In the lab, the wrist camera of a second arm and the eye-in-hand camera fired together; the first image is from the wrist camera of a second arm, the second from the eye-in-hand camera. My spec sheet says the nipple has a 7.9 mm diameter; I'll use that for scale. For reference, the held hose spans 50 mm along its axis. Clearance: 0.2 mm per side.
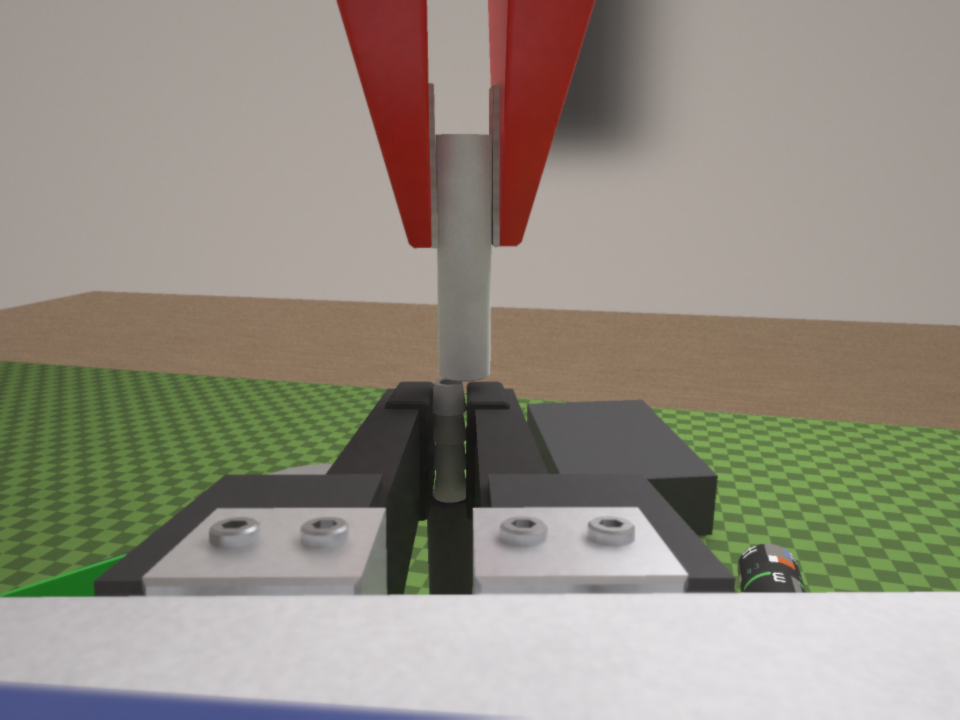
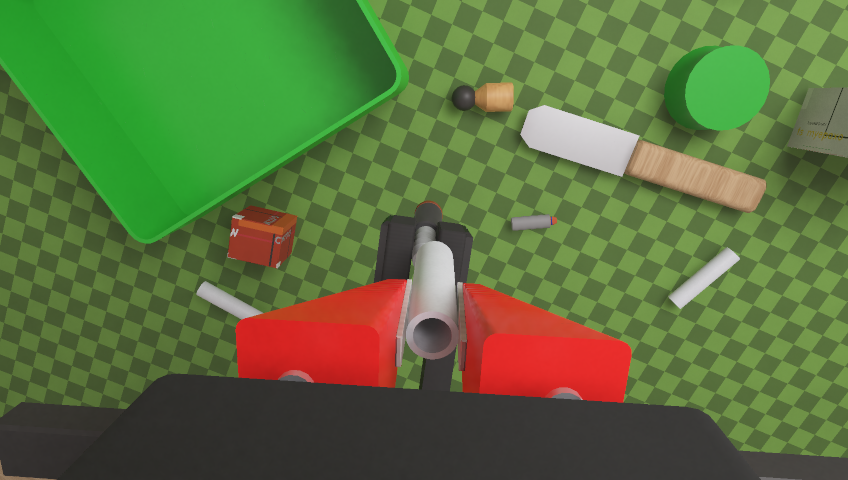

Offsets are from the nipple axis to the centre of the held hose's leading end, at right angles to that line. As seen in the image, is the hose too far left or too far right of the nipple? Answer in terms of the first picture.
Too far right
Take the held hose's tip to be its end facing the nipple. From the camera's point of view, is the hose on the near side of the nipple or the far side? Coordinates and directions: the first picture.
The far side.
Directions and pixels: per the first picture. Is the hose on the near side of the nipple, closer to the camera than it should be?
No
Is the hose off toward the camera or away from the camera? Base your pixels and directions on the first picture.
away from the camera
